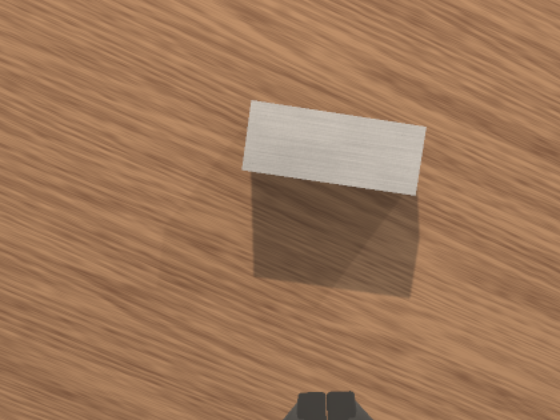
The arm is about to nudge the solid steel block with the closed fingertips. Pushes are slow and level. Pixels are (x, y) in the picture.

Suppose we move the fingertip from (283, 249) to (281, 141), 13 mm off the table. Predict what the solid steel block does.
It slides, and turns clockwise by about 30° (seen from above).
